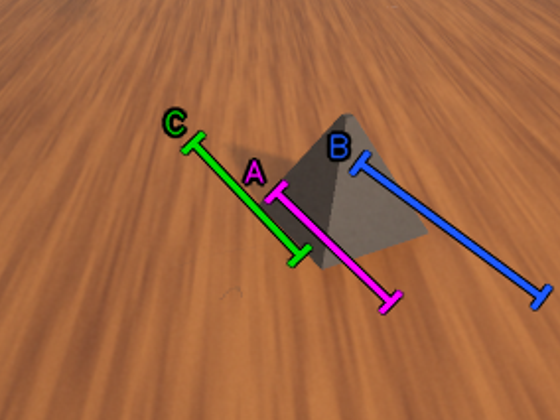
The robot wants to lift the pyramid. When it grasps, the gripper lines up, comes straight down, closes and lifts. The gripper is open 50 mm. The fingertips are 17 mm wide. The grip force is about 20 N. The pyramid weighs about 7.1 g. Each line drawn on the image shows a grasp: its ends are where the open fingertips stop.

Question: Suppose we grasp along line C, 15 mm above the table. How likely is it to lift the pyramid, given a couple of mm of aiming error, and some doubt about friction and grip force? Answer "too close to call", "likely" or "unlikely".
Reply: unlikely
